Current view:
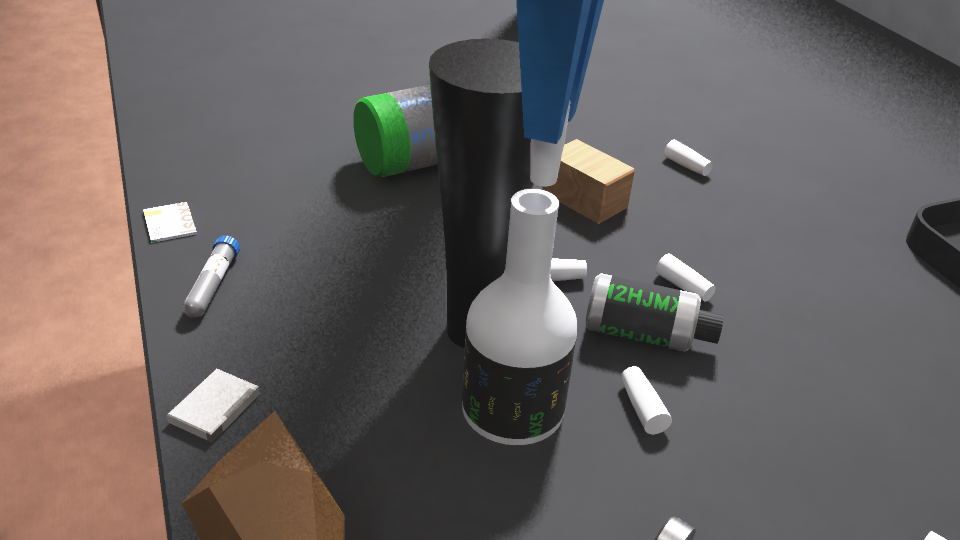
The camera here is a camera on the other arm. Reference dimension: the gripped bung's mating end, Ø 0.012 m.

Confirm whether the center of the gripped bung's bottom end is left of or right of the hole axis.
Right

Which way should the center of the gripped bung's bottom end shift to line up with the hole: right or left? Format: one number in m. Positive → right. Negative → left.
-0.0021

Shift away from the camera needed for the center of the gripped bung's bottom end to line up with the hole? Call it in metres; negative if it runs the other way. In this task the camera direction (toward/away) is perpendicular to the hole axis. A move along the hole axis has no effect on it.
-0.0011

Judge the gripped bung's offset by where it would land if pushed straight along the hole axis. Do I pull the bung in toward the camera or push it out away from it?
Pull it in toward the camera, 1.1 mm.

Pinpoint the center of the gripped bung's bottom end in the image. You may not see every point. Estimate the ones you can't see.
x=543, y=179

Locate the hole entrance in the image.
x=535, y=201

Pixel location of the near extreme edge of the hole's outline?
x=534, y=210

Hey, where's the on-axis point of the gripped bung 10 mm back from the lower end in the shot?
x=546, y=155

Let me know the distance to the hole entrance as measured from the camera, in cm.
32.3 cm

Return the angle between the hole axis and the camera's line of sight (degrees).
57

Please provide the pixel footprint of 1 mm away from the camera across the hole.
1.5

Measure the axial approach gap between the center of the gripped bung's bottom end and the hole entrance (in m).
0.0092

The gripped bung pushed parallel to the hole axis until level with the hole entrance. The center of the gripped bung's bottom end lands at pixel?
x=541, y=200

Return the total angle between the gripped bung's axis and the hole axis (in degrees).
1
